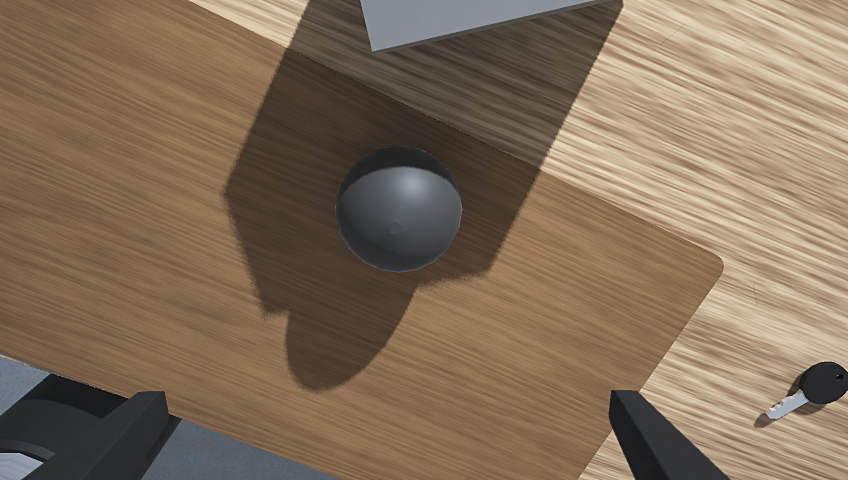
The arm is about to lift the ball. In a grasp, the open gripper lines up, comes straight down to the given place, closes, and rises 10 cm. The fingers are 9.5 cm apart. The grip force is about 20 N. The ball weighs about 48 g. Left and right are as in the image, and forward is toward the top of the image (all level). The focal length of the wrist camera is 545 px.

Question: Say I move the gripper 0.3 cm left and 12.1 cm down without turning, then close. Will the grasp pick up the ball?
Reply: Yes

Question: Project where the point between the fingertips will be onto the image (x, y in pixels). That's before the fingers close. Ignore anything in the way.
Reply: (402, 230)
